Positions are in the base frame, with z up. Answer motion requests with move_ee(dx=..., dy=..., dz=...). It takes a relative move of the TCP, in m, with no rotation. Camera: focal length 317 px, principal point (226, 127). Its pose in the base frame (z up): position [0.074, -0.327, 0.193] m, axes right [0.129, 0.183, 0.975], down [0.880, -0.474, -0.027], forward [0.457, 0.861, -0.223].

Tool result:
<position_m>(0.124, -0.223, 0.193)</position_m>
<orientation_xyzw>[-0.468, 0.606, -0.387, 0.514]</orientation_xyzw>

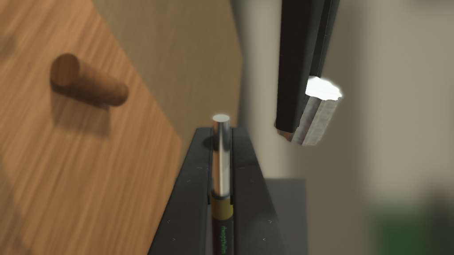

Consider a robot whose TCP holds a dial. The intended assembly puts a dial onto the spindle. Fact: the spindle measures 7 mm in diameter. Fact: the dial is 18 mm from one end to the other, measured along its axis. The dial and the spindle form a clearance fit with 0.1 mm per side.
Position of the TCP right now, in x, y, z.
(0.124, -0.223, 0.193)
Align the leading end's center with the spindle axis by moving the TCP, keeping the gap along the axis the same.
move_ee(dx=-0.004, dy=0.009, dz=-0.030)
